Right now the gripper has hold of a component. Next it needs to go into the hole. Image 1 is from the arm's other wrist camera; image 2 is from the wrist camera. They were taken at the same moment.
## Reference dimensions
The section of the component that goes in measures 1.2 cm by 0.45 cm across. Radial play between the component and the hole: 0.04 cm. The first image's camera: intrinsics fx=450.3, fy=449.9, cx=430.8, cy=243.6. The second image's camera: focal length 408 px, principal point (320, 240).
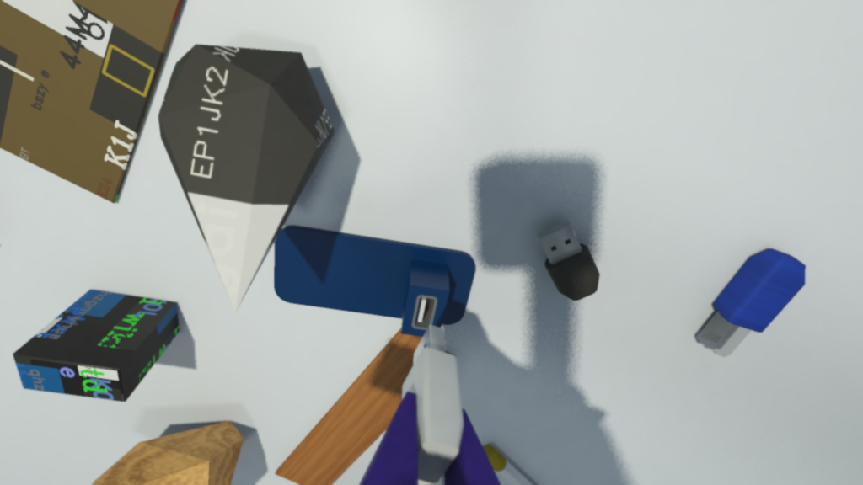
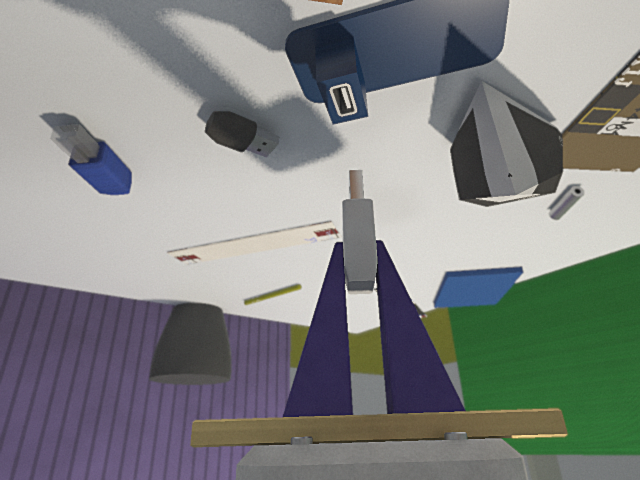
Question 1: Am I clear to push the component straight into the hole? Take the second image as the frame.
Not yet. Turn the component 14 degrees anticlockwise, as seen from its back end. Shift the component 1.8 mm to the left and 9.8 mm nearer to the camera. Then slide it straight in.
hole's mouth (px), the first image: (424, 312)
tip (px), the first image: (428, 341)
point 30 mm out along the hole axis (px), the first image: (423, 375)
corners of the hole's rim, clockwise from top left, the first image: (419, 296), (435, 299), (428, 328), (414, 326)
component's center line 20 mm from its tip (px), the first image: (429, 394)
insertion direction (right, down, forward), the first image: [0.00, -0.47, 0.88]
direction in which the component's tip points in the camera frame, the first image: [-0.02, -0.46, 0.89]
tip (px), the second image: (355, 179)
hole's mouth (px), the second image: (343, 100)
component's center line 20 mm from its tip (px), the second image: (357, 231)
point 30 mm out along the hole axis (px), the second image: (348, 170)
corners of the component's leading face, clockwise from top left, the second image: (348, 169), (362, 169), (360, 188), (348, 189)
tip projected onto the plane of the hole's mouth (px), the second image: (350, 119)
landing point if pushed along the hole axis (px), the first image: (428, 289)
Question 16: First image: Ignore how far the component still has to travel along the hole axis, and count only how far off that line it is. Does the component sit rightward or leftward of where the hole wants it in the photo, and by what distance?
Rightward, 1.4 mm
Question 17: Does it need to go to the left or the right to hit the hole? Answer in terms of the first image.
left
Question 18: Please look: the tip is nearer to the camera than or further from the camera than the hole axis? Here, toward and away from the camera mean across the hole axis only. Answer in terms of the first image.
nearer
